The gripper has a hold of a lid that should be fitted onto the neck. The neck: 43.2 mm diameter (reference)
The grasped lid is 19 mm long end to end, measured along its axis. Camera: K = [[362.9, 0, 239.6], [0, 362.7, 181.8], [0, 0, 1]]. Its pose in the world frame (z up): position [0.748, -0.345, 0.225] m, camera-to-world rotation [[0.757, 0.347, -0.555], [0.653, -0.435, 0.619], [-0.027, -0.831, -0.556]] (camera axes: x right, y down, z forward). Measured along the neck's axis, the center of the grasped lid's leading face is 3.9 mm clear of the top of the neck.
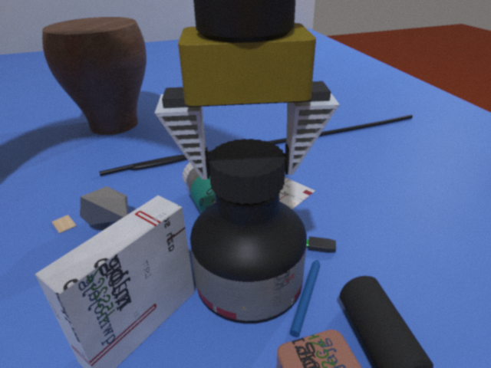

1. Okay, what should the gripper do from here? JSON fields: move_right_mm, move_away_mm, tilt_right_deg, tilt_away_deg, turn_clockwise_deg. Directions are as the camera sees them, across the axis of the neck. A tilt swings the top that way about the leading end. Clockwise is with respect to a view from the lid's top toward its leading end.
{"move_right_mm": 0.0, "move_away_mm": 0.3, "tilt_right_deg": 0, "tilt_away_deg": 0, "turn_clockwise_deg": 0}
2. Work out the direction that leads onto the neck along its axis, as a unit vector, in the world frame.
[0.00, 0.00, -1.00]
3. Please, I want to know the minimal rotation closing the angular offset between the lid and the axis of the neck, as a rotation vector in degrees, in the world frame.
[0, 0, 0]
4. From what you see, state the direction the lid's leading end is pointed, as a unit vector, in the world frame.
[0.00, 0.00, -1.00]
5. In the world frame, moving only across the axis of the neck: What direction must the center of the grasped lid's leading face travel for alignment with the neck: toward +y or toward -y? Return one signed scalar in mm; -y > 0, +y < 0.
-0.2
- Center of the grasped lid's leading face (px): [247, 181]
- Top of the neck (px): [247, 186]
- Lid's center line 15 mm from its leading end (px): [246, 162]
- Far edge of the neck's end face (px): [247, 169]
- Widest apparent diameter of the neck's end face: 62 px
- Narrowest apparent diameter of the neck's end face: 35 px
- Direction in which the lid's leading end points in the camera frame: [0.03, 0.83, 0.55]
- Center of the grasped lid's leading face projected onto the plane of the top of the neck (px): [247, 186]
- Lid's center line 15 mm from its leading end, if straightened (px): [246, 162]
